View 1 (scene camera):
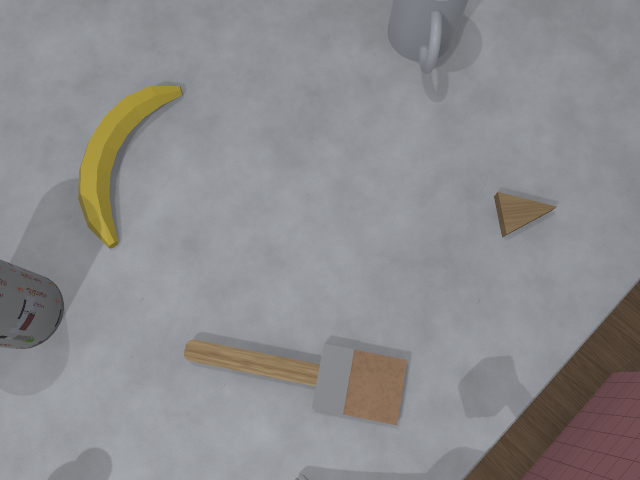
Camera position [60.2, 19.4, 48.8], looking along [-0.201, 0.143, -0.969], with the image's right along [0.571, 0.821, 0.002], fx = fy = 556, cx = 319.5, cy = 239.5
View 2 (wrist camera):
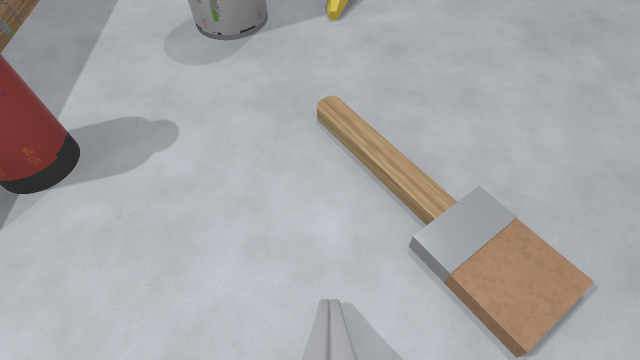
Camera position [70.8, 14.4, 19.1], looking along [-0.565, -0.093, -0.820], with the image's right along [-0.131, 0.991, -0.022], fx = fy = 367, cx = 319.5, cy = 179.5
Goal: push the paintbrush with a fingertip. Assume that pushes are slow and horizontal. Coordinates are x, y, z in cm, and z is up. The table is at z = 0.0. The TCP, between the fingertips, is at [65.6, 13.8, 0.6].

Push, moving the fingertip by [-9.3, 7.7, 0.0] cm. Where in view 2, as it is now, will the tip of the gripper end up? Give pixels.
[471, 168]

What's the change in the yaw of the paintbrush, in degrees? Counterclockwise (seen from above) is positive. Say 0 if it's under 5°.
-32

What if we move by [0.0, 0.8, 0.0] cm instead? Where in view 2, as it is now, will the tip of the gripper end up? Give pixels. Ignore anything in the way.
[346, 306]
